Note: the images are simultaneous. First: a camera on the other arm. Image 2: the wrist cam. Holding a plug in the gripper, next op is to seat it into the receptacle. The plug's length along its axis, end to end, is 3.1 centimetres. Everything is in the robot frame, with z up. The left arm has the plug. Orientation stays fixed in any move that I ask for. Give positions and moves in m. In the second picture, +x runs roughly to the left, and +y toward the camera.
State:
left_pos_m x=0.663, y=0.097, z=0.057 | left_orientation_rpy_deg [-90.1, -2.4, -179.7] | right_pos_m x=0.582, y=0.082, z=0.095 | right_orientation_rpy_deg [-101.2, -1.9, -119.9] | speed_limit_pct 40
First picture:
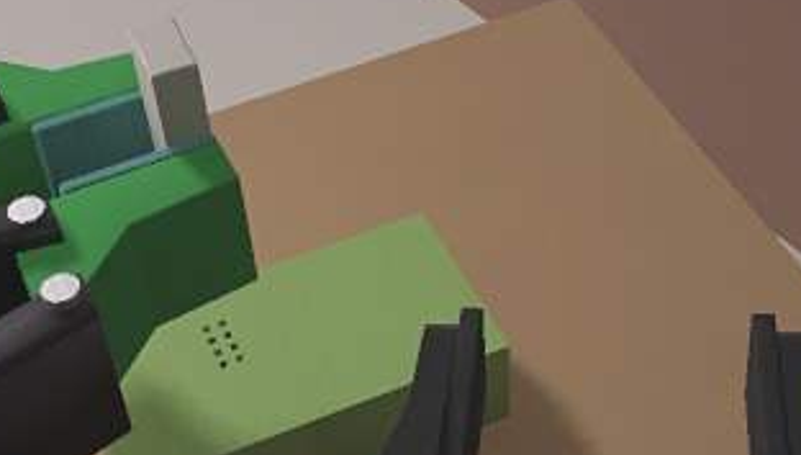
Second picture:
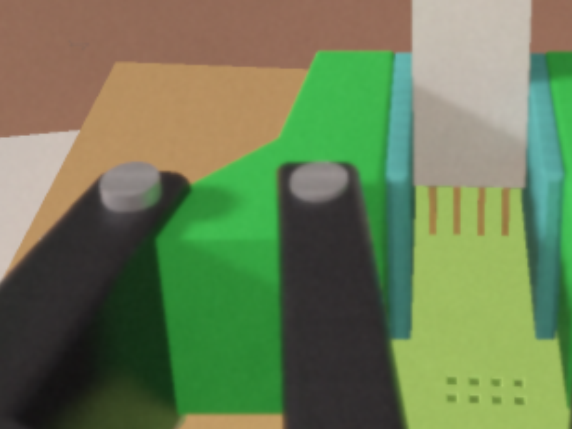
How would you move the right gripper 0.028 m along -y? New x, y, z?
x=0.582, y=0.054, z=0.095
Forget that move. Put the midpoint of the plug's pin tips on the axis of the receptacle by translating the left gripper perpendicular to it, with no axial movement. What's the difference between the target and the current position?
x=-0.003, y=0.001, z=0.000
